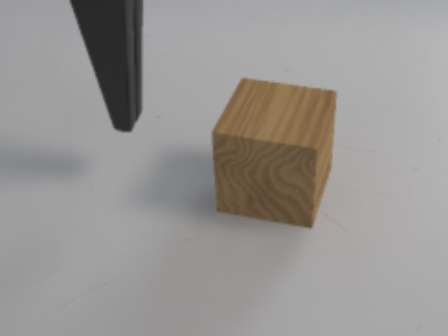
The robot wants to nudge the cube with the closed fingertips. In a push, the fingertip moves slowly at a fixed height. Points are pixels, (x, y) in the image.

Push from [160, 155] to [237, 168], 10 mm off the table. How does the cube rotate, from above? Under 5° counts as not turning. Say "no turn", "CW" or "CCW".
CCW
